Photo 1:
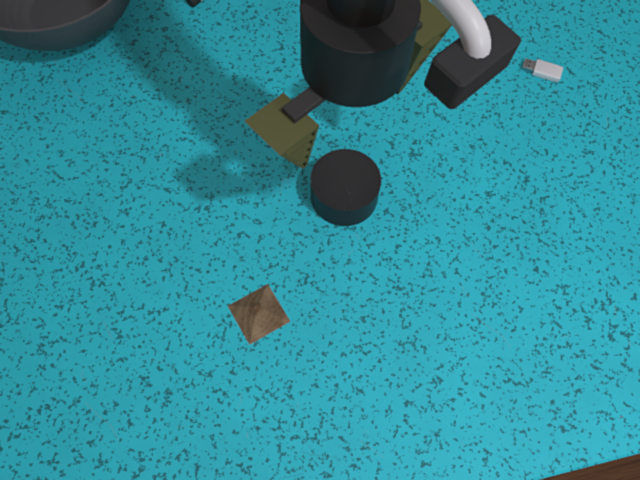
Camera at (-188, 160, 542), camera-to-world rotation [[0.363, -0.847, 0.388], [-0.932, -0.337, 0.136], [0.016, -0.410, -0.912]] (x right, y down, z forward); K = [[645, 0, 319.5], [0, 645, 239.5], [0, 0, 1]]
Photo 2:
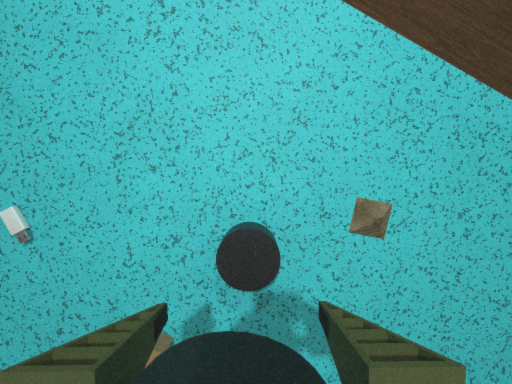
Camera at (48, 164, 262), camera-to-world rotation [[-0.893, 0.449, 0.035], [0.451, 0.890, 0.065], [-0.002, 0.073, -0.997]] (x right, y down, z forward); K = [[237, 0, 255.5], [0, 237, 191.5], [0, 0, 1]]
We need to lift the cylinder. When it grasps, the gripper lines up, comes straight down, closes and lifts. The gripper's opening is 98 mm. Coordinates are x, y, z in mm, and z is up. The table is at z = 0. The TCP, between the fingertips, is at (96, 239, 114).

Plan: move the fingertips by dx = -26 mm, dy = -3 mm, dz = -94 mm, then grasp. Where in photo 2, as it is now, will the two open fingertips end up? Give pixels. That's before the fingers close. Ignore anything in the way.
(221, 246) and (316, 245)

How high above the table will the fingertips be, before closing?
20 mm

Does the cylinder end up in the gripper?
No

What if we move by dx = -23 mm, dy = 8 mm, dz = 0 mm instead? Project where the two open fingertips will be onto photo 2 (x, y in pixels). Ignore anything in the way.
(204, 307) and (355, 305)

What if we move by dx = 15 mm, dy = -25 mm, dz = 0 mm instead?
(129, 287) and (281, 286)
